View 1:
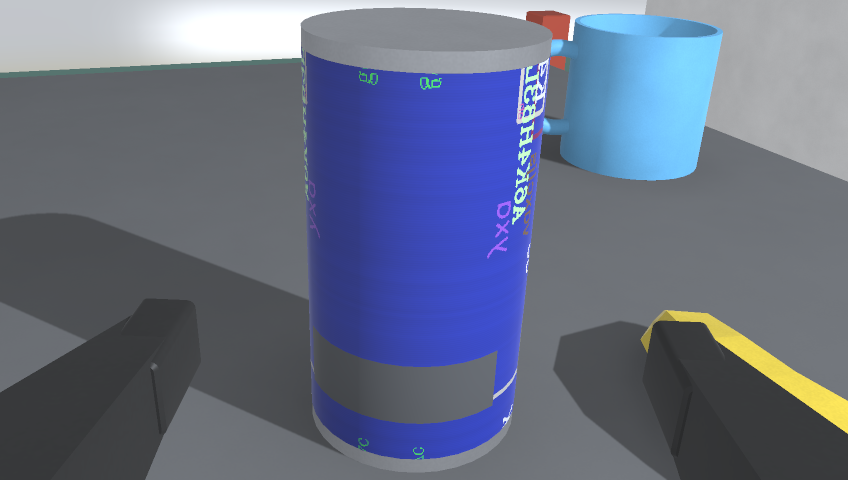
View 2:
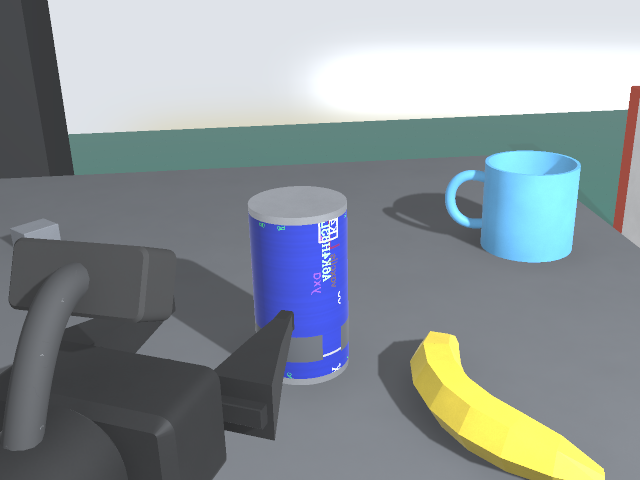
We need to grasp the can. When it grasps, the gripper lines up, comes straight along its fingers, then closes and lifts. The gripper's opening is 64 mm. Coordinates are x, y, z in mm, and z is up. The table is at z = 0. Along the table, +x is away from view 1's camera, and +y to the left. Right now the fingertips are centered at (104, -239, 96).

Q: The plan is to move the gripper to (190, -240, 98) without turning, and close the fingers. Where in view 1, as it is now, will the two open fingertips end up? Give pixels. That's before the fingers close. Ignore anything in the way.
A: (296, 140) and (557, 151)

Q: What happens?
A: It slips out as the fingers close.

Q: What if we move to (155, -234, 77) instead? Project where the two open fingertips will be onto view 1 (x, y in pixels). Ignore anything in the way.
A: (249, 283) and (547, 296)
